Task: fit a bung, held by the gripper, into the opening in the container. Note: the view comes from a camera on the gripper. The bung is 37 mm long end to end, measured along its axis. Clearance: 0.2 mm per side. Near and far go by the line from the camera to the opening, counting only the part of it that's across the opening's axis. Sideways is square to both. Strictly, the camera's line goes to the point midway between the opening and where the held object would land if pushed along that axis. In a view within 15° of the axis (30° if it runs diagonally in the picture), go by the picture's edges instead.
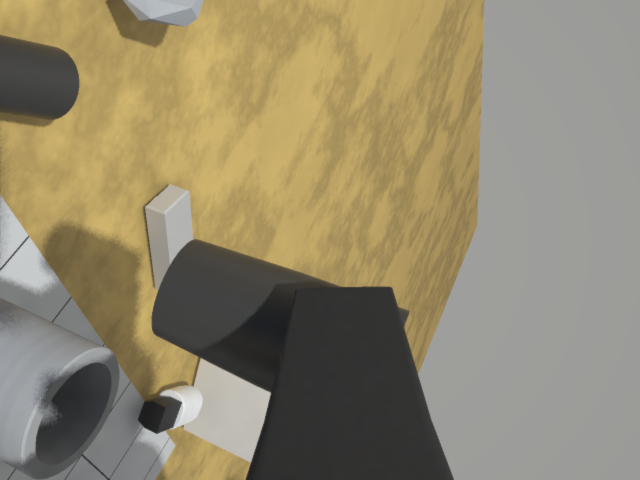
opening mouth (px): [75, 413]
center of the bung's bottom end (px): [178, 287]
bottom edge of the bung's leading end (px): [155, 335]
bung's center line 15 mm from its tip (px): [259, 320]
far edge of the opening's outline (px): [100, 419]
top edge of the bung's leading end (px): [201, 241]
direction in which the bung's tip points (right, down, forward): [-0.92, -0.35, 0.17]
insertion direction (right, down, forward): [-0.90, -0.34, 0.28]
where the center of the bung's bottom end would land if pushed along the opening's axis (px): [107, 257]

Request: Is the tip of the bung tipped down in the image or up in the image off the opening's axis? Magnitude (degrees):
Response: down, 2°

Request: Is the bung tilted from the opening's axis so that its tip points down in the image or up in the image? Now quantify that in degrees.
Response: down, 2°

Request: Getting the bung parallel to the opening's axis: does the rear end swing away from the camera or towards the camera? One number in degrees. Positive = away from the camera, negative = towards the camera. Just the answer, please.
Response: -7

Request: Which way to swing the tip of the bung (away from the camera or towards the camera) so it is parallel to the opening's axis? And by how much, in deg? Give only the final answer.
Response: away, 7°

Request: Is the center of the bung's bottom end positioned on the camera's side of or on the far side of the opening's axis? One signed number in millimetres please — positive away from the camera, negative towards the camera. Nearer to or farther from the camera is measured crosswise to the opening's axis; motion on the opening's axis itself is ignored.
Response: -17
